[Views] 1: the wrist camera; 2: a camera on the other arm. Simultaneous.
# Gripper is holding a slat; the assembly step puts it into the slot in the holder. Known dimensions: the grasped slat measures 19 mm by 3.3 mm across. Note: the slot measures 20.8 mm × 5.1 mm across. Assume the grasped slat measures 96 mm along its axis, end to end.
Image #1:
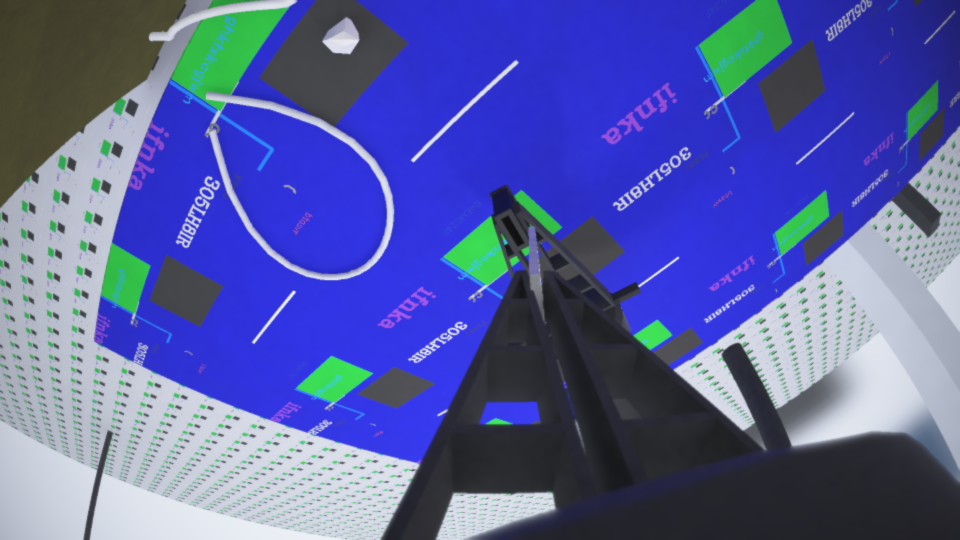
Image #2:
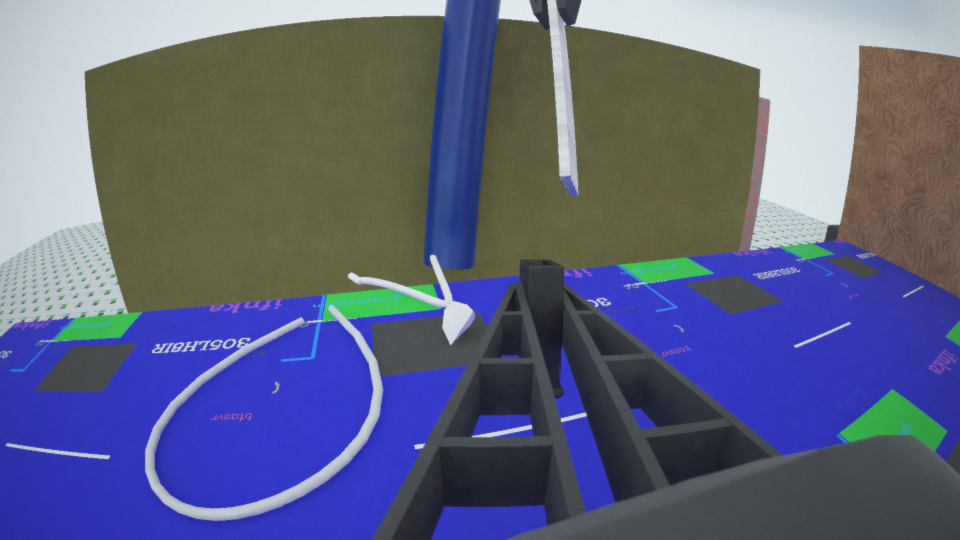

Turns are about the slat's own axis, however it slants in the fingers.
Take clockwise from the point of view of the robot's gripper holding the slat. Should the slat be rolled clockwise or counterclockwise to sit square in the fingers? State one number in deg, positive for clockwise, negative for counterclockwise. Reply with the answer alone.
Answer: 9
